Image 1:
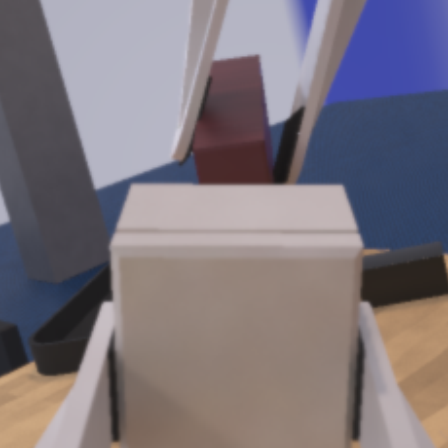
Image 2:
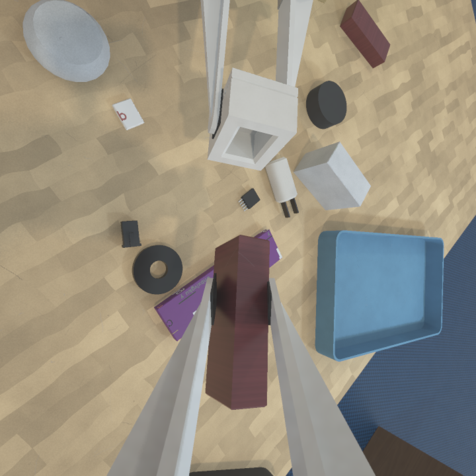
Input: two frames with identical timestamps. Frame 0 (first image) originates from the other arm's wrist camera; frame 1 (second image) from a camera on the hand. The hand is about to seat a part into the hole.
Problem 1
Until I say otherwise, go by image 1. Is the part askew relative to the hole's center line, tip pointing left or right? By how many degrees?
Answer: 0.3° left

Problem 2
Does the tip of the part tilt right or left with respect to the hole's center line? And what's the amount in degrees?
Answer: 0.3° left

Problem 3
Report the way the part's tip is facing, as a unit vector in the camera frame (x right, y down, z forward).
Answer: [0.02, 0.41, -0.91]

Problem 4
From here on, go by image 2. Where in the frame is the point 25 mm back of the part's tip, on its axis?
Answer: (238, 292)

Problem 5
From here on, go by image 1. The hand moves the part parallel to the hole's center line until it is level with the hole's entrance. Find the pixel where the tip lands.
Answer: (237, 311)

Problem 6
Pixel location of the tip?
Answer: (237, 202)

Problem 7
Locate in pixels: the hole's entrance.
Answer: (236, 311)

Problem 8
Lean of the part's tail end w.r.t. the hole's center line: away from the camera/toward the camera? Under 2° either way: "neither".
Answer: Toward

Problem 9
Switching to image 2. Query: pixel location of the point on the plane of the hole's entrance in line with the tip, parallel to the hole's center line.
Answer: (247, 147)

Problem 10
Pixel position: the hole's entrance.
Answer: (247, 147)

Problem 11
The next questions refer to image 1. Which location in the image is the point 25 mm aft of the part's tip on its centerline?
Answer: (238, 160)

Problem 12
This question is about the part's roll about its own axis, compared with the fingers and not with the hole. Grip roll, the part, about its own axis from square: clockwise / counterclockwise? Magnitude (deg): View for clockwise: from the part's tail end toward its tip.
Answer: 27.4° clockwise

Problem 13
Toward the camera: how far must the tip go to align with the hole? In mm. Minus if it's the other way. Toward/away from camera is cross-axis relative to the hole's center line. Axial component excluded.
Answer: 0.0

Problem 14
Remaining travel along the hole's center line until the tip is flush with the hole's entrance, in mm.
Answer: 54.1 mm

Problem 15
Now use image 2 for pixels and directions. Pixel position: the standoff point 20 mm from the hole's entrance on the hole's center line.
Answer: (245, 181)

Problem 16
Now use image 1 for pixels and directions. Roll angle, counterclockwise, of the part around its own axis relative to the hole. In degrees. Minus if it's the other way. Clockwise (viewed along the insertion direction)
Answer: -8.8

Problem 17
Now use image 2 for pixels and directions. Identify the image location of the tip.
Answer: (240, 243)

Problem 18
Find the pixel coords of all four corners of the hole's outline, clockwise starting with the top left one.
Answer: (240, 129), (273, 137), (252, 162), (224, 156)
